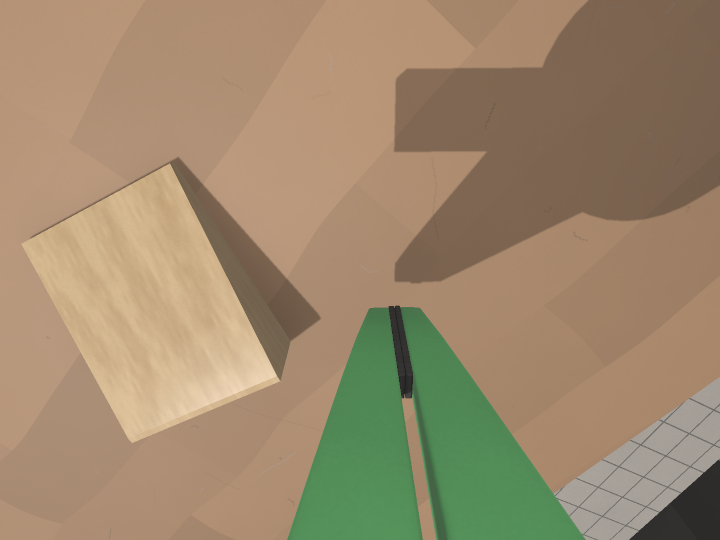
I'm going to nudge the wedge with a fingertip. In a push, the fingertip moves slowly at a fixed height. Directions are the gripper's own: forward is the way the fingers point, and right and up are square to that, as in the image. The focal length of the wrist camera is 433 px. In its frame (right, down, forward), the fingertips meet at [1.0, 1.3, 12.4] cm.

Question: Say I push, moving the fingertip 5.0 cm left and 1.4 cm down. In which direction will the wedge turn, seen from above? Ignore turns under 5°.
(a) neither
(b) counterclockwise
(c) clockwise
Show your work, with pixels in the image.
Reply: The push goes from [394, 315] to [226, 358].
In the image, it goes mostly left.
The center of mass is at [172, 325]. Projected to the push's height, it's at [162, 339].
The push's line passes below the center of mass.
Pushing left, below the center of mass, turns it clockwise.
Answer: c

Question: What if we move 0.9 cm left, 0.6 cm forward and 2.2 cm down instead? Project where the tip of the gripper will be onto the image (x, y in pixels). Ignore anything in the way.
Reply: [363, 365]

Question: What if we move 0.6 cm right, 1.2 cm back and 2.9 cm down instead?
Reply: [415, 423]

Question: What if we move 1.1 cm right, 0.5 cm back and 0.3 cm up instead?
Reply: [437, 315]

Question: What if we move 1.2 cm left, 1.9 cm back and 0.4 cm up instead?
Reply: [349, 340]

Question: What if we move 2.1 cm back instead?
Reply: [400, 357]
